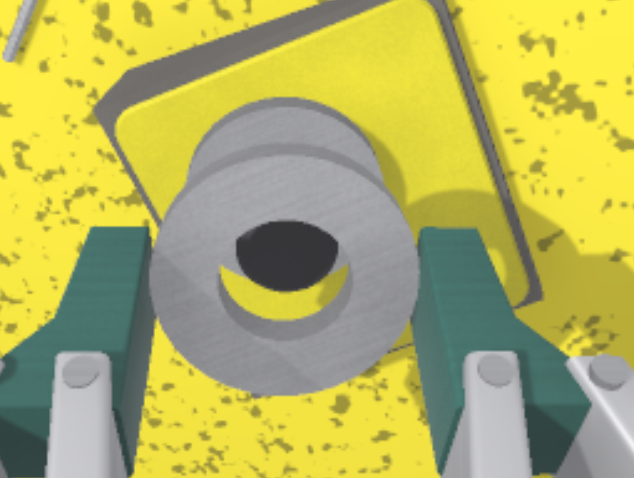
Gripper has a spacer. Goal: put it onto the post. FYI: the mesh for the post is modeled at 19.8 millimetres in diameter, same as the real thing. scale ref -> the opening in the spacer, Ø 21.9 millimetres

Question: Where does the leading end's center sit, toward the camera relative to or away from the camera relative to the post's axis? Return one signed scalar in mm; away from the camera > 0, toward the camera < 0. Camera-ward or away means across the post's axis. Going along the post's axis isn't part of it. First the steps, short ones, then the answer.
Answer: Leading end at (284, 263), post at (287, 254)
Gap along the axis ≈ 14.6 mm
Pushed straight on, it lands at (282, 219)
Its miss has a component of 35.1 px toward the camera
Scale that way ≈ 4.58 px/mm
Offset = 35.1 / 4.58 = 7.7 mm
So: -7.7

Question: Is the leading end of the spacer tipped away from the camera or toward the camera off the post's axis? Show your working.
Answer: Leading end at (284, 263)
10 mm back along its center line: (286, 294)
If it were straight, that would be at (285, 299)
The difference has a component of 4.7 px toward the camera
At about 5.32 px/mm, that's 4.7 / 5.32 = 0.9 mm
Its back end leans asin(0.9 / 10) = 5° that way, so its leading end points away from the camera
So: away

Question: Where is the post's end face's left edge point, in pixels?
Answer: (245, 256)

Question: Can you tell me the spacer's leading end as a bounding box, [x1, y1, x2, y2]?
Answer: [154, 142, 412, 373]

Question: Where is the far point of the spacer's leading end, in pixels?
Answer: (288, 373)

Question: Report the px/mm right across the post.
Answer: 5.2

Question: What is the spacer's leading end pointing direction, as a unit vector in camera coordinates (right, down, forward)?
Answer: [-0.04, -0.30, 0.95]

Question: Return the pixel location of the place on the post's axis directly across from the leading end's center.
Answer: (289, 301)
